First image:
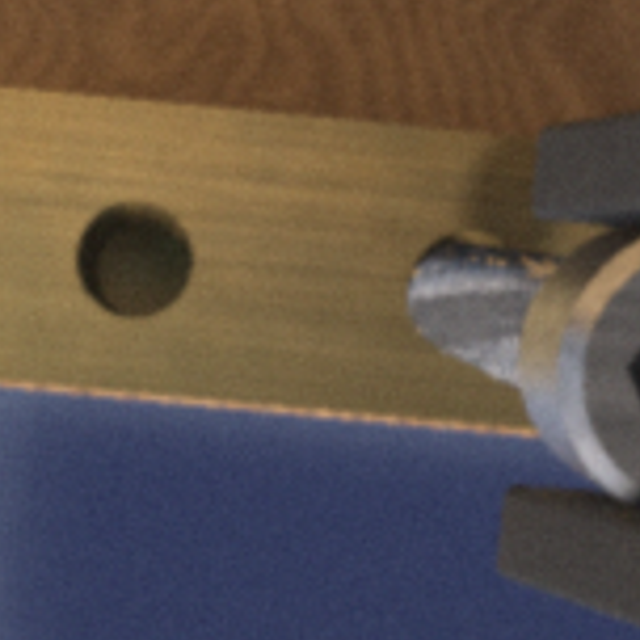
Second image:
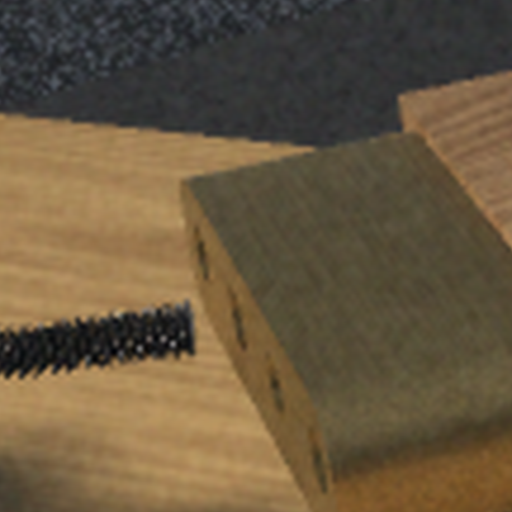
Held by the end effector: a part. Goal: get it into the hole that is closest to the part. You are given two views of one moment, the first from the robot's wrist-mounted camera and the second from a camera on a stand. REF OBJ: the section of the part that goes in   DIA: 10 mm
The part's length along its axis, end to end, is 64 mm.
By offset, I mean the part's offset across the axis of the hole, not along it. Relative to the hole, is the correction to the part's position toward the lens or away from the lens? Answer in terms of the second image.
Away from the lens

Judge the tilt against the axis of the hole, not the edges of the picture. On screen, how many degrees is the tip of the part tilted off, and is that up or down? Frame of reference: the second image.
5°, down

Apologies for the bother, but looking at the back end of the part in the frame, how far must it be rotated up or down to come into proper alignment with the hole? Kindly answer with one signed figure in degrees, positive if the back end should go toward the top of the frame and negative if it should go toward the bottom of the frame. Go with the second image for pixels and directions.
-5°
